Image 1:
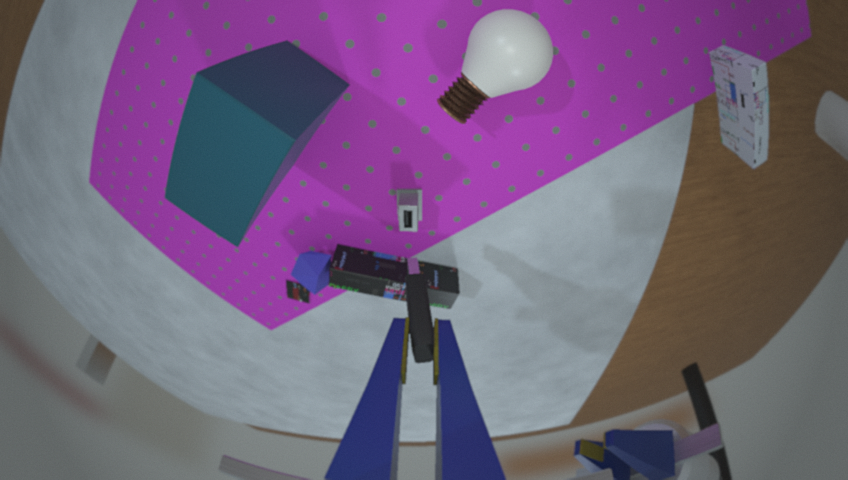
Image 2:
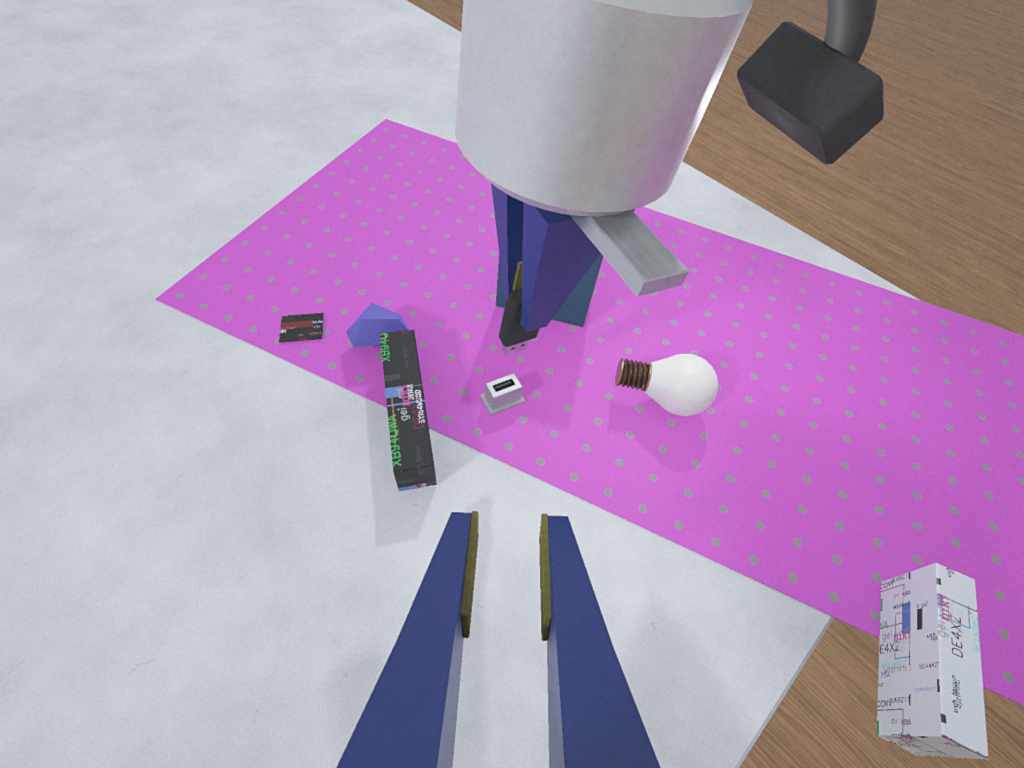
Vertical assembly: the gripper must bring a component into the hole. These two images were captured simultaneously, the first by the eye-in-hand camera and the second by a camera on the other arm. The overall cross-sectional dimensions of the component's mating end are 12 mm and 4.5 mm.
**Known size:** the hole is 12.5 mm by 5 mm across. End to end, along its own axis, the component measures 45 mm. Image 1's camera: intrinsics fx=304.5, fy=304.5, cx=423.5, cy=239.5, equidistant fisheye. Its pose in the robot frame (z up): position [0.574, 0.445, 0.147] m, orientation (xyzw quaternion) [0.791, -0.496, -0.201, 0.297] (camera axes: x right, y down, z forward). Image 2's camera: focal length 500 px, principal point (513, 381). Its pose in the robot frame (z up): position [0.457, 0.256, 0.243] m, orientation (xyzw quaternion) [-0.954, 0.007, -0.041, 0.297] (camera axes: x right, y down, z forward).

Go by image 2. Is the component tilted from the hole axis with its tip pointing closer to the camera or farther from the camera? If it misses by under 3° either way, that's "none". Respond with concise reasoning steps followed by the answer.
If it were straight, the component would be seen about 39° from end-on
It's seen about 32° from end-on
Its tail end leans 39 - 32 = 7° closer to the camera, so its tip points farther from the camera
Answer: farther
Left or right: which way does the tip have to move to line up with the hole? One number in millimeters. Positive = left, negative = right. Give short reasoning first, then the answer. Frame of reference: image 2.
Tip at (514, 349), hole at (503, 385)
Gap along the axis ≈ 36.6 mm
Pushed straight in, it lands at (509, 390)
Its miss has a component of 5.9 px right
Scale that way ≈ 1.81 px/mm
Offset = 5.9 / 1.81 = 3.3 mm
Answer: 3.3
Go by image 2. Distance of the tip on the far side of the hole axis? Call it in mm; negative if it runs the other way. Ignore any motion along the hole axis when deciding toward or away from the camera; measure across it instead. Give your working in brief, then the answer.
Image 2: tip at (514, 349), hole at (503, 385)
Image 1: tip at (412, 266), hole at (408, 219)
Let g be the gap along the axis, d the offset away from image 2's camera, and s the offset to the right in image 2
s ≈ 3.3 mm
In image 2 it looks 18.2 mm out along the axis: 0.56 g + 0.83 d - 0.01 s = 18.2
In image 1 it looks 21.4 mm out along the axis: 0.62 g - 0.34 d - 0.71 s = 21.4
Solving: g = 36.7 mm, d = -2.8 mm
Answer: -2.8
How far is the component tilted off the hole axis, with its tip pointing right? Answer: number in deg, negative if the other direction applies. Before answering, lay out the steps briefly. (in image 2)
Tip at (514, 349)
20 mm back along its center line: (520, 326)
If it were straight, that would be at (517, 321)
The difference has a component of 3.4 px right
At about 2.19 px/mm, that's 3.4 / 2.19 = 1.6 mm
Its tail end leans asin(1.6 / 20) = 5° that way, so its tip points left
Answer: -5
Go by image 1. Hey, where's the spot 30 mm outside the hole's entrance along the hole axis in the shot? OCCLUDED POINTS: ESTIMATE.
(404, 257)
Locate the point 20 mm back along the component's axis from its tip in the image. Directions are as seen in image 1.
(416, 301)
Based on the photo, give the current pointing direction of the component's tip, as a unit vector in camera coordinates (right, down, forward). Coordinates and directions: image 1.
[-0.12, -0.66, 0.74]
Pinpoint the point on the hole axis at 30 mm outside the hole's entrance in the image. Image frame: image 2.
(507, 351)
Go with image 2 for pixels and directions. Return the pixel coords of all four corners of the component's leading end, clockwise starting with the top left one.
(501, 349), (523, 341), (527, 349), (505, 356)
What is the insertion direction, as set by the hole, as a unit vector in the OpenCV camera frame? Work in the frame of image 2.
[-0.07, 0.57, 0.82]
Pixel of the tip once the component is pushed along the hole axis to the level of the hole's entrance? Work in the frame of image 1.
(415, 217)
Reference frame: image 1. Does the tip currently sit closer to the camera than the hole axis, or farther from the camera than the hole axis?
closer
